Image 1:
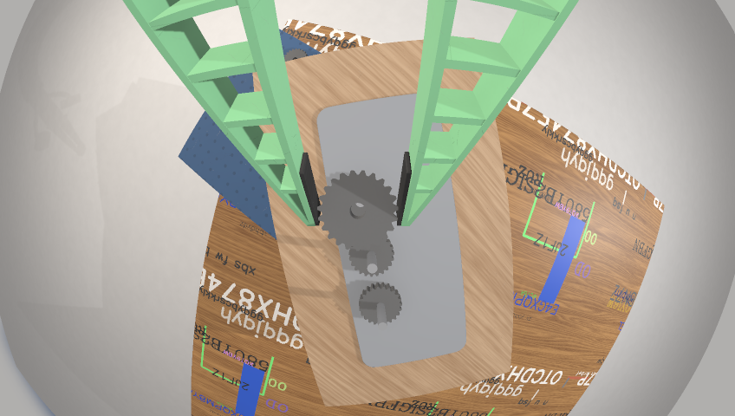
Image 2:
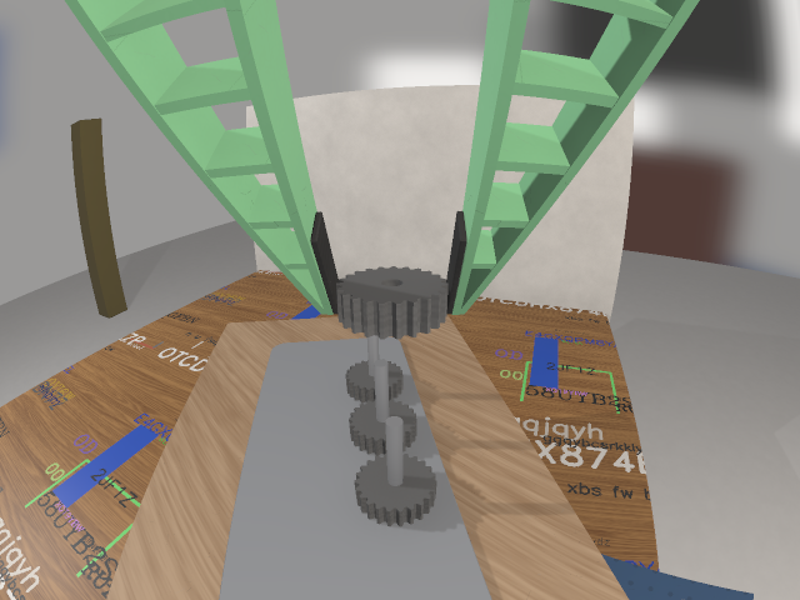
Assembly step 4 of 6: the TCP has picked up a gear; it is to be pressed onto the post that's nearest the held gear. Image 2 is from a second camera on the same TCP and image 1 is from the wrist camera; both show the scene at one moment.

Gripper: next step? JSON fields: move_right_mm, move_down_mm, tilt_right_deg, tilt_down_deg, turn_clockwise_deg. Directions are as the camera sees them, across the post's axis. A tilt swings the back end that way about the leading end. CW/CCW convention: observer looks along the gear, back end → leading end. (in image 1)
{"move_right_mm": 0.0, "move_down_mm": -0.1, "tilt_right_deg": 0, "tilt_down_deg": 0, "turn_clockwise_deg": 0}
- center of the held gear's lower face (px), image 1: [358, 208]
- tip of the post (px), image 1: [360, 201]
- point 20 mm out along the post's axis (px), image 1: [359, 204]
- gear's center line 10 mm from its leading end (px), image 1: [357, 211]
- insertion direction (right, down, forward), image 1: [0.00, -0.09, 1.00]
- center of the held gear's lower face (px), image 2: [392, 314]
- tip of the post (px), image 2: [394, 421]
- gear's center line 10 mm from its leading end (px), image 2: [391, 283]
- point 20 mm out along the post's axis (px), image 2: [393, 374]
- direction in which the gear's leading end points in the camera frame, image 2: [0.00, 0.94, 0.35]
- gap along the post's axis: 41.2 mm
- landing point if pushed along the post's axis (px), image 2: [394, 421]
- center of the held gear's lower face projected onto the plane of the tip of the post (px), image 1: [360, 202]
